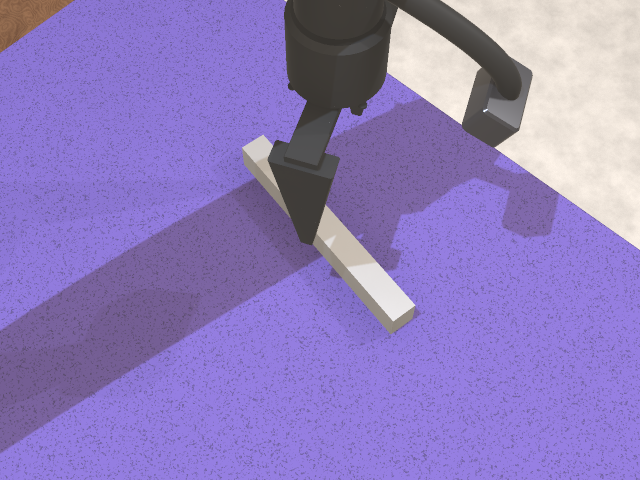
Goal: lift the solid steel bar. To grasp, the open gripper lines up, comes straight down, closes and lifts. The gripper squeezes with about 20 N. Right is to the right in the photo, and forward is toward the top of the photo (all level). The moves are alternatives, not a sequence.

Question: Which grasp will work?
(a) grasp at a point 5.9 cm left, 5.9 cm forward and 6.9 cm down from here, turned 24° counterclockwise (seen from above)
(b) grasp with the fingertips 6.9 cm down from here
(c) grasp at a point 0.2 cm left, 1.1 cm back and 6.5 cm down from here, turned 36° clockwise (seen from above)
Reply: (c)

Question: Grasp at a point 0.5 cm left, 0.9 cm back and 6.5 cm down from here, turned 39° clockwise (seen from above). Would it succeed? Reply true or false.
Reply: true
